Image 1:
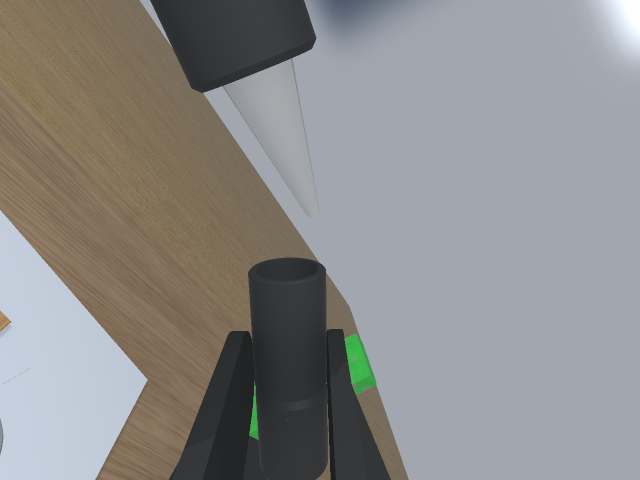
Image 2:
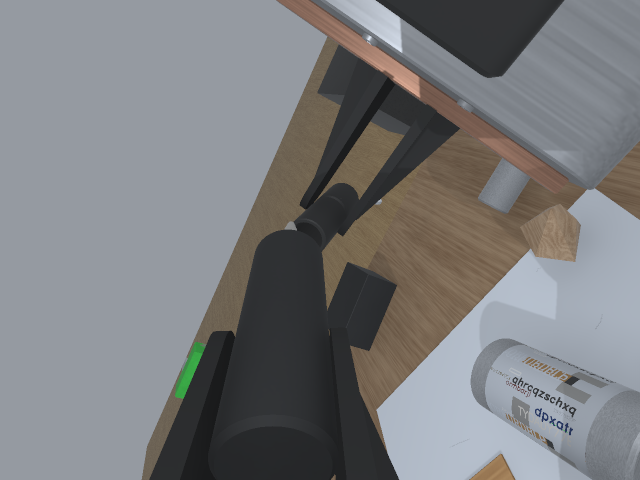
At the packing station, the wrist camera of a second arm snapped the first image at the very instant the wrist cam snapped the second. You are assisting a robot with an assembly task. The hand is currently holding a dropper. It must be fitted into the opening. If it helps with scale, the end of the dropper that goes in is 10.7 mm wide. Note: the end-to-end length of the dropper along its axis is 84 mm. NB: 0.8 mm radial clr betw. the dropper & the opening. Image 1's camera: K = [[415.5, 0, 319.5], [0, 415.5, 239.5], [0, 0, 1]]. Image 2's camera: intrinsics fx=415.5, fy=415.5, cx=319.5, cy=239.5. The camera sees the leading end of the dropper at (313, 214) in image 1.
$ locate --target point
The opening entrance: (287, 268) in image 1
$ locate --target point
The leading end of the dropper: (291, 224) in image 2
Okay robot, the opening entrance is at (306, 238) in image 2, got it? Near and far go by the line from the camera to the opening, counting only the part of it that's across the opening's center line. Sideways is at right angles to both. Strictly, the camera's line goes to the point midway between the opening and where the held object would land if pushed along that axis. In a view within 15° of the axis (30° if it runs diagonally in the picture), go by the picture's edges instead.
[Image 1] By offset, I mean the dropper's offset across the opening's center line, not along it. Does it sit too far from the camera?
No.
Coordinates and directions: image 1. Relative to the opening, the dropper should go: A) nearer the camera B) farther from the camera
B
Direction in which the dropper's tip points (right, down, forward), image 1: [0.34, 0.84, 0.42]
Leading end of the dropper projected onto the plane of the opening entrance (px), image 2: (305, 211)
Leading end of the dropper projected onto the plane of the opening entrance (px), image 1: (315, 285)
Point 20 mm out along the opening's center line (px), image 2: (282, 263)
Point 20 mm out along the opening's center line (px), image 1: (283, 163)
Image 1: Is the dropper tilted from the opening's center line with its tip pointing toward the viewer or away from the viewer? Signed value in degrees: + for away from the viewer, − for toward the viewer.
10
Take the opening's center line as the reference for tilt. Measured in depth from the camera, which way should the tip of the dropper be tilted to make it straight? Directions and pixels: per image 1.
Toward the camera
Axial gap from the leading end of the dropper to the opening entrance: 12.4 mm
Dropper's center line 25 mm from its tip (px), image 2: (288, 262)
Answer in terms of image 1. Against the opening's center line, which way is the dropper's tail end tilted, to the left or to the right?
Left
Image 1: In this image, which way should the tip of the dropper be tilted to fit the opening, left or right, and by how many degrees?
Left, 20 degrees
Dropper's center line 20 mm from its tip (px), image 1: (265, 93)
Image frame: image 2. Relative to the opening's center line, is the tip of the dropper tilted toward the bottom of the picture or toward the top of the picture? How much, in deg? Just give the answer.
17° up
